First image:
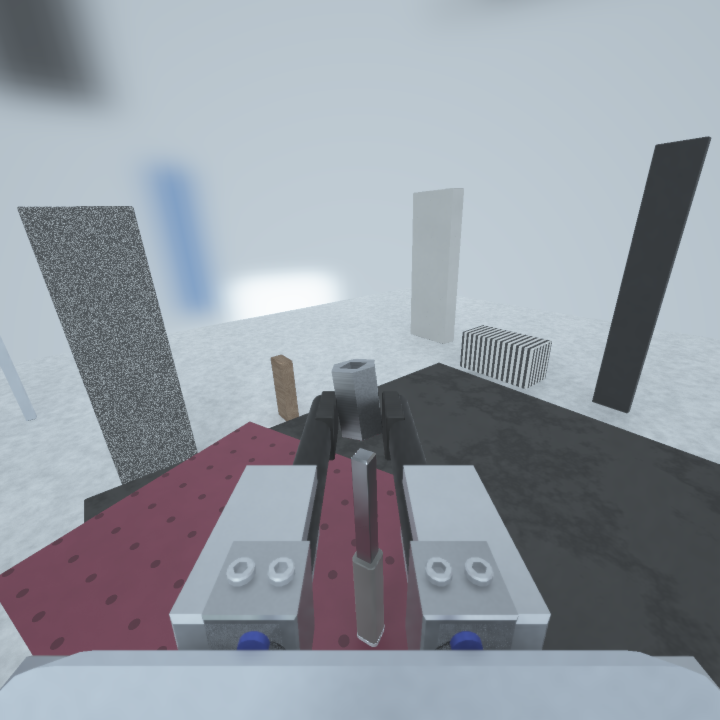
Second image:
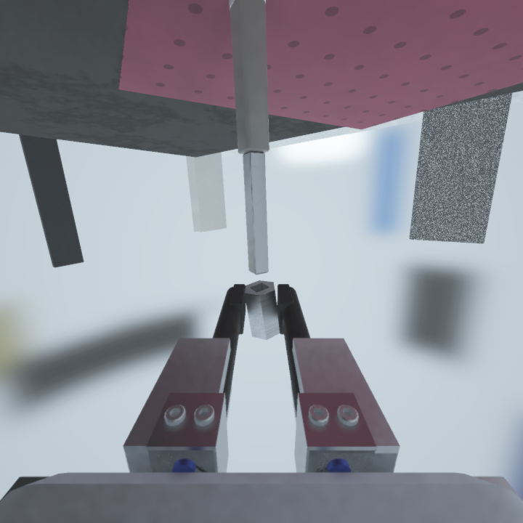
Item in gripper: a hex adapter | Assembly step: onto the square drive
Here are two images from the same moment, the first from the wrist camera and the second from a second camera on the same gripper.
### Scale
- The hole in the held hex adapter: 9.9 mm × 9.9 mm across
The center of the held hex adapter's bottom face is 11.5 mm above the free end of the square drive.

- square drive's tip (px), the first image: (363,454)
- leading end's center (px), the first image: (362,429)
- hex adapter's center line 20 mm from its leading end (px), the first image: (357,391)
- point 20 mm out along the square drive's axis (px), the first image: (362,419)
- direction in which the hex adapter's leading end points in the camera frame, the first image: [0.13, 0.95, 0.27]
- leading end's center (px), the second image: (259,287)
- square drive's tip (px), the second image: (258,272)
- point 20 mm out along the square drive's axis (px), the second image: (259,302)
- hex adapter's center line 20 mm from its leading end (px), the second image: (263,313)
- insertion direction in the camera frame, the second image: [-0.04, -0.97, -0.25]
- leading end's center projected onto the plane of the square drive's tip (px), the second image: (258,270)
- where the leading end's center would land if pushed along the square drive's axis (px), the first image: (363,449)
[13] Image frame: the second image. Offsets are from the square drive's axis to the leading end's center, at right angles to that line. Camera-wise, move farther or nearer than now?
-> Nearer
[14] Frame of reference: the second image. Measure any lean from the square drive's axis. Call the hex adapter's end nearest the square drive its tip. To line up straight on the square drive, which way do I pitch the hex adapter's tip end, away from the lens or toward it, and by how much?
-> Away from the lens, 6°
